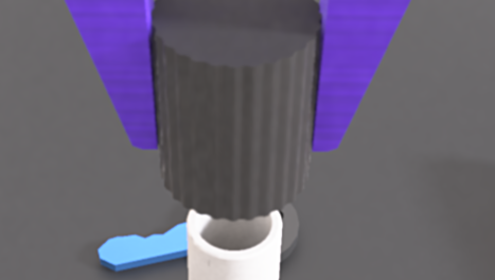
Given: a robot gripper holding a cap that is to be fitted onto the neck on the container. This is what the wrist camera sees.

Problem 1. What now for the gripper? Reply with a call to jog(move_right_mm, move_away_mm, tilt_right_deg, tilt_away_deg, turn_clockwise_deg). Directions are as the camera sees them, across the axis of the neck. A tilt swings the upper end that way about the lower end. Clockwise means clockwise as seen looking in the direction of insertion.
jog(0.0, 0.1, 0, 0, 0)
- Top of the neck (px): (234, 221)
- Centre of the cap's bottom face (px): (234, 166)
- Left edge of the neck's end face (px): (186, 221)
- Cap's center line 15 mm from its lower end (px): (235, 83)
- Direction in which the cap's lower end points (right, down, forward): [0.00, 0.72, 0.69]
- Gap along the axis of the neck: 11.7 mm
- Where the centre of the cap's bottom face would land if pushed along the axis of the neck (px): (233, 222)
